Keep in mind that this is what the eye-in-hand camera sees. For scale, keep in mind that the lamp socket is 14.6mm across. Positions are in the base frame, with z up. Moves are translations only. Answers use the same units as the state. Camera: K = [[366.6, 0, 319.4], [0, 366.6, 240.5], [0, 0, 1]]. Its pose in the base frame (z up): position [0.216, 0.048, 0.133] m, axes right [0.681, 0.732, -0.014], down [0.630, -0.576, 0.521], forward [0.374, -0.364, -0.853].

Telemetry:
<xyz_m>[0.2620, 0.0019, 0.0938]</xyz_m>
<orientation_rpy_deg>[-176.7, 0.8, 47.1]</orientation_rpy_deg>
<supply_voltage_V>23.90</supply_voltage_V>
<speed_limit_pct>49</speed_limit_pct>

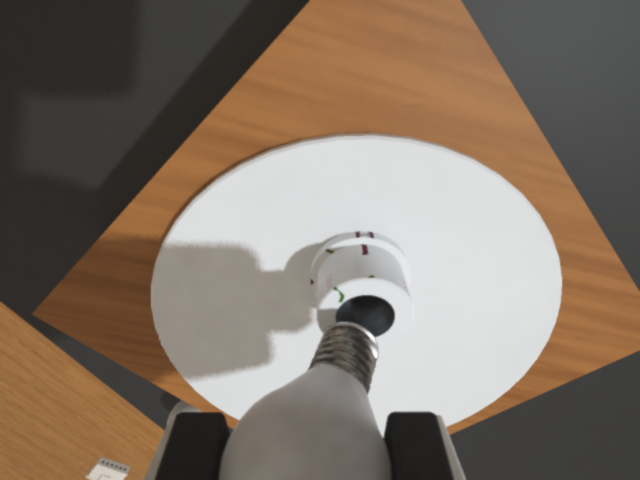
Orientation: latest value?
[-176.7, 0.8, 47.1]

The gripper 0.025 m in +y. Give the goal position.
[0.2620, 0.0269, 0.0938]
